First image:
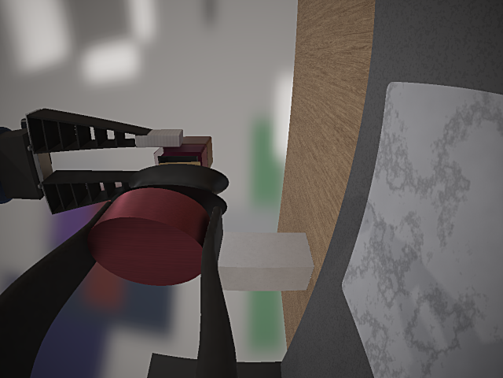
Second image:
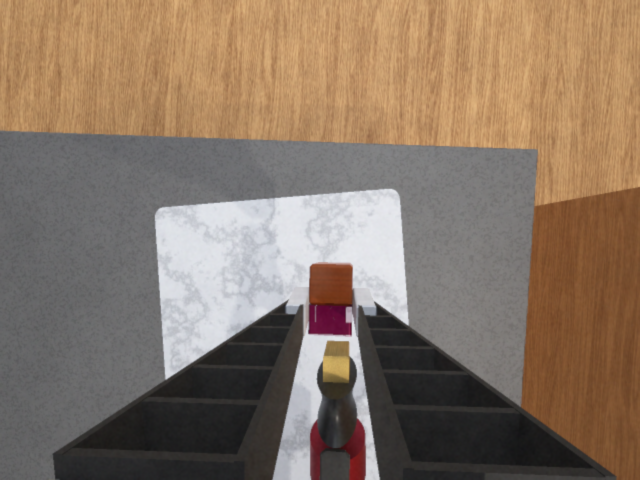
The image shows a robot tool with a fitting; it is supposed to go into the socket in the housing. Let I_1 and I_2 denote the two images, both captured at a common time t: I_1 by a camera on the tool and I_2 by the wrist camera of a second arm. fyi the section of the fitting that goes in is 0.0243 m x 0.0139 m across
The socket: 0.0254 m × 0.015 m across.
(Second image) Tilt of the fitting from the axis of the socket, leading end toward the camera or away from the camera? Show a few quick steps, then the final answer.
Leading end at (336, 348)
50 mm back along its center line: (337, 433)
If it were straight, that would be at (335, 437)
The difference has a component of 4.1 px away from the camera
At about 1.01 px/mm, that's 4.1 / 1.01 = 4.1 mm
Its back end leans asin(4.1 / 50) = 5° that way, so its leading end points toward the camera
Answer: Toward

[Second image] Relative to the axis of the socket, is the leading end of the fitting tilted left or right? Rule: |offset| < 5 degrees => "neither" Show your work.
Leading end at (336, 348)
50 mm back along its center line: (337, 433)
If it were straight, that would be at (335, 437)
The difference has a component of 2.2 px right
At about 1.75 px/mm, that's 2.2 / 1.75 = 1.3 mm
Its back end leans asin(1.3 / 50) = 1° that way, so its leading end points left
Answer: neither

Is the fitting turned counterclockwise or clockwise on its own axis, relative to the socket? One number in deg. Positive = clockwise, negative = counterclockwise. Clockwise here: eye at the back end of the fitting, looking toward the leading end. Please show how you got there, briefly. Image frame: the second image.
Across its leading end, its midline runs from (325, 347) to (348, 348)
Matched to the socket, that would run from (325, 347) to (348, 348)
So it's rolled about 0°
Answer: 0

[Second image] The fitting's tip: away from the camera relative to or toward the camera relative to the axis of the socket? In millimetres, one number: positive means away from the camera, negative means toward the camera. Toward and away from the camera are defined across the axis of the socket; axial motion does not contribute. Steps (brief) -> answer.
The second image: leading end at (336, 348), socket at (331, 328)
The first image: leading end at (181, 172), socket at (178, 168)
Let g be the gap along the axis, d the offset away from the second image's camera, and s the offset to the right in the second image
s ≈ 3.1 mm
In the second image it looks 10.9 mm out along the axis: 0.97 g - 0.23 d = 10.9
In the first image it looks 3.0 mm across the axis (right is positive): 0.8 d - 0.59 s = 3.0
Solving: g = 12.7 mm, d = 6.0 mm
Answer: 6.0
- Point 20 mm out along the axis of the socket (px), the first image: (168, 182)
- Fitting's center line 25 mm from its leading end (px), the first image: (170, 193)
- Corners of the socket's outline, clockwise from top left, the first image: (159, 157), (196, 157), (198, 178), (162, 178)
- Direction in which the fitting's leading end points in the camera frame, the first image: [-0.05, -0.46, 0.88]
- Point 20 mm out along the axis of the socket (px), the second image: (331, 364)
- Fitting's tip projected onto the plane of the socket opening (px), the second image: (337, 325)
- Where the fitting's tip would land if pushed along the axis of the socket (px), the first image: (186, 164)

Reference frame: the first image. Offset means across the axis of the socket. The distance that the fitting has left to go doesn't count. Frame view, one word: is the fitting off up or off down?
up

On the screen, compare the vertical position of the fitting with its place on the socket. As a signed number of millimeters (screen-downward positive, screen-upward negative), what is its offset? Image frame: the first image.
-2.6 mm
